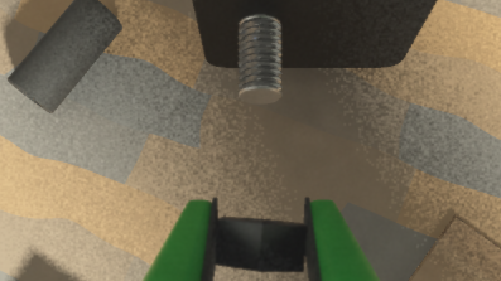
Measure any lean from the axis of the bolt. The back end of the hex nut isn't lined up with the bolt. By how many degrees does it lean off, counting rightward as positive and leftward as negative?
-5°

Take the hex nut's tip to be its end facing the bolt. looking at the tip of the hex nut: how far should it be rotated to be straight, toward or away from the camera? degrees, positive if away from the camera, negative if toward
+11°

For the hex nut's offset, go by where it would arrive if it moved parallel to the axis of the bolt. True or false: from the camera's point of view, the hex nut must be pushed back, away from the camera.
True

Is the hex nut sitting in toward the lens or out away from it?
in

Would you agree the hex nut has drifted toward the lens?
Yes
